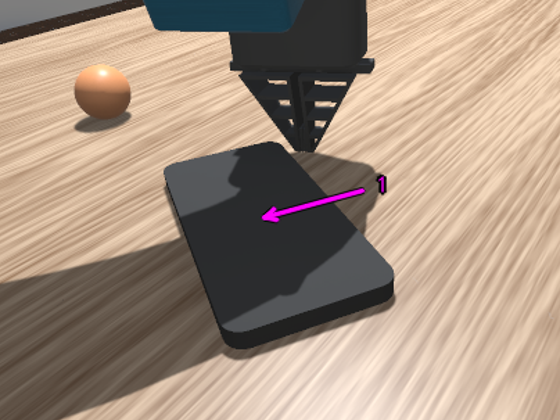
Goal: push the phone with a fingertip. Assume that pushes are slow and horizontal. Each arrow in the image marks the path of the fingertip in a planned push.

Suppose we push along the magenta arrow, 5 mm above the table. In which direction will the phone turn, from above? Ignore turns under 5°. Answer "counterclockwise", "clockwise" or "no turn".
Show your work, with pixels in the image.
The push goes from [362, 190] to [264, 217].
In the image, it goes mostly left.
The center of mass is at [258, 219].
The push's line passes through the center of mass.
Pushing left, through the center of mass, slides it with almost no turn.
Answer: no turn
